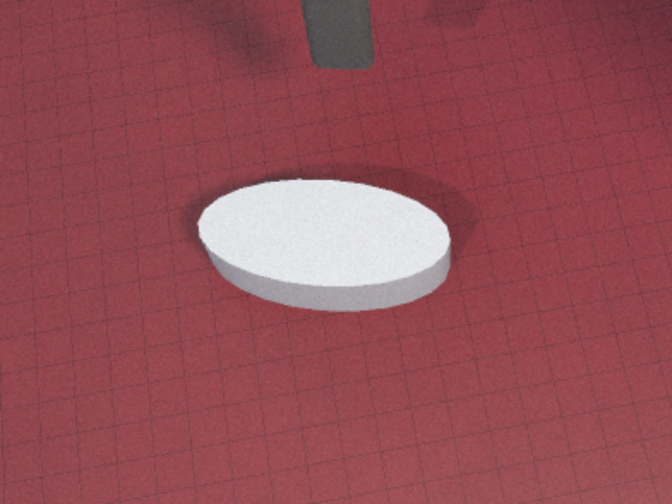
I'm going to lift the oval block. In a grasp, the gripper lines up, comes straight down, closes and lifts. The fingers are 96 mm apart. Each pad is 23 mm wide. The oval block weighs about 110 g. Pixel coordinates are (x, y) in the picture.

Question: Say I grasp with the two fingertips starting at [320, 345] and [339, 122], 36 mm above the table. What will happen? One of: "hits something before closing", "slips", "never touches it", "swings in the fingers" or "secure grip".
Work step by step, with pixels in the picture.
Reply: Way in: clear.
Between the pads: nothing. They close 2 mm short of it.
Answer: never touches it
